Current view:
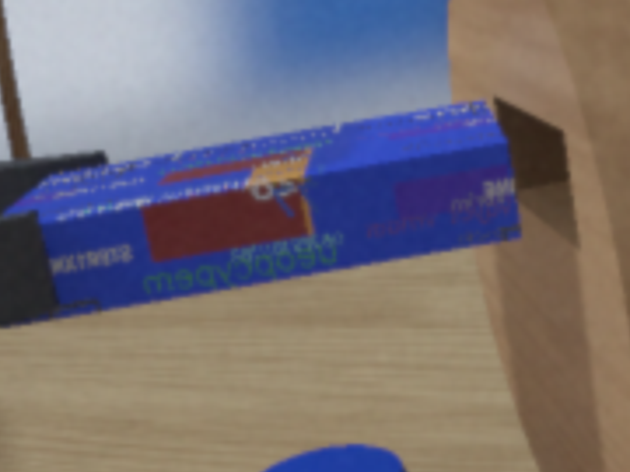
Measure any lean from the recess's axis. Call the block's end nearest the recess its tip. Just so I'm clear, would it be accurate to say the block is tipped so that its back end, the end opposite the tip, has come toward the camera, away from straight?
No
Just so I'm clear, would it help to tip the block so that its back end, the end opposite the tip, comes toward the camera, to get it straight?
Yes
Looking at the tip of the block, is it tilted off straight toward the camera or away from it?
Toward
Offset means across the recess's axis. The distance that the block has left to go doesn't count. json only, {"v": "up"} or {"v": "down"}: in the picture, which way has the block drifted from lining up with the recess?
{"v": "up"}
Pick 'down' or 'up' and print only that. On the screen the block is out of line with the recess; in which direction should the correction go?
down
